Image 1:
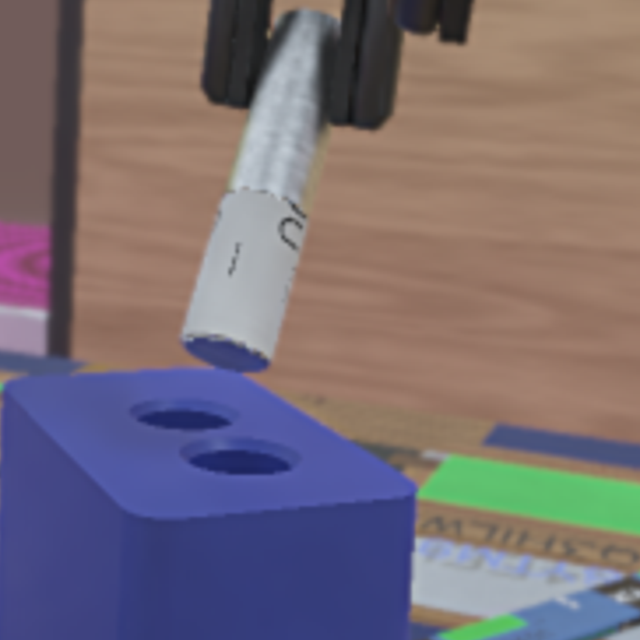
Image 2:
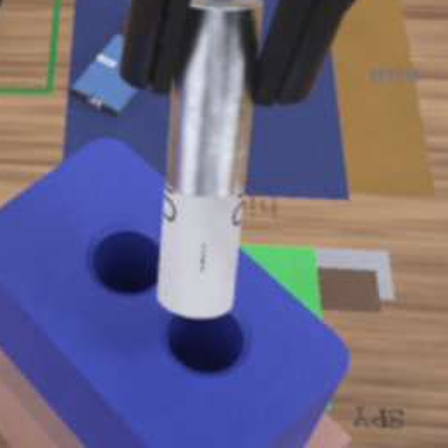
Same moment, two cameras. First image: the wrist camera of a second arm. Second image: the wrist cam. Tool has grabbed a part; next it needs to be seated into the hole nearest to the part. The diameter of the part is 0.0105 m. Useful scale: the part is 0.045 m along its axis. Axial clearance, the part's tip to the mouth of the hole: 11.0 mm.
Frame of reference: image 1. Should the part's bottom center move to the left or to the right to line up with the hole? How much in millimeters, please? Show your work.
Bottom at (224, 355), hole at (240, 455)
Gap along the axis ≈ 11.0 mm
Pushed straight in, it lands at (219, 451)
Its miss has a component of 21.0 px to the left
Scale that way ≈ 8.92 px/mm
Offset = 21.0 / 8.92 = 2.4 mm
Answer: right, 2.4 mm
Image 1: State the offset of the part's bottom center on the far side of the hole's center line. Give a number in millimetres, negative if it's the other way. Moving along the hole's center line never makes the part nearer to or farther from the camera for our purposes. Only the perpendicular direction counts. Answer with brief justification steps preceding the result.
Image 1: bottom at (224, 355), hole at (240, 455)
Image 2: bottom at (194, 301), hole at (205, 334)
Let g be the gap along the axis, d the offset away from image 1's camera, and s the offset to the right in image 1
s ≈ -2.3 mm
In image 1 it looks 10.8 mm out along the axis: 0.96 g + 0.3 d = 10.8
In image 2 it looks 4.2 mm out along the axis: 0.42 g + 0.77 d + 0.49 s = 4.2
Solving: g = 11.0 mm, d = 0.9 mm
Answer: 0.9
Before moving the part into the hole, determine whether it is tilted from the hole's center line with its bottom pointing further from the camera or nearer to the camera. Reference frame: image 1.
nearer
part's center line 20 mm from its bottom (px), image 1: (268, 199)
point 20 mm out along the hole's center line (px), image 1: (249, 279)
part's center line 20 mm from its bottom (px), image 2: (205, 171)
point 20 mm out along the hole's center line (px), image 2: (219, 273)
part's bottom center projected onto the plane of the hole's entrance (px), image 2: (188, 332)
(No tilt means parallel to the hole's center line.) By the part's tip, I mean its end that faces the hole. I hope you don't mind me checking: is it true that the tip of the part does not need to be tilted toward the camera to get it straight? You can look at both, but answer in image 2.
Yes
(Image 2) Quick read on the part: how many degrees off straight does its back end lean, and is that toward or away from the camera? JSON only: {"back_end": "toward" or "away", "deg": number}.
{"back_end": "away", "deg": 34}
